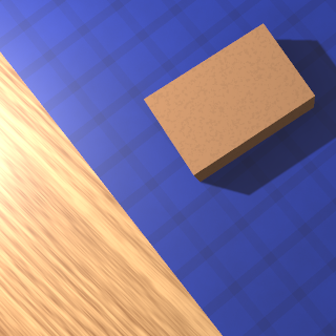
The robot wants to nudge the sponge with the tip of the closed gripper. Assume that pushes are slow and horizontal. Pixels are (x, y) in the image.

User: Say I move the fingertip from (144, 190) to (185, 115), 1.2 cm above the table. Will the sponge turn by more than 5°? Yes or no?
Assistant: Yes
